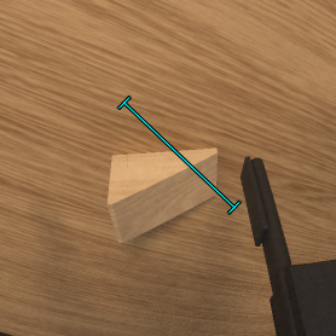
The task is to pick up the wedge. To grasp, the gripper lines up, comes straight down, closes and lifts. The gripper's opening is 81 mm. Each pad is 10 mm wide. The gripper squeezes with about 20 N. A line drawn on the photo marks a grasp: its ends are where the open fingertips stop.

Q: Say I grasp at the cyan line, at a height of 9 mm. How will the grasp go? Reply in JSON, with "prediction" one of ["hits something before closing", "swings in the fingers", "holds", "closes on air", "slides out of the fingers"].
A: {"prediction": "slides out of the fingers"}
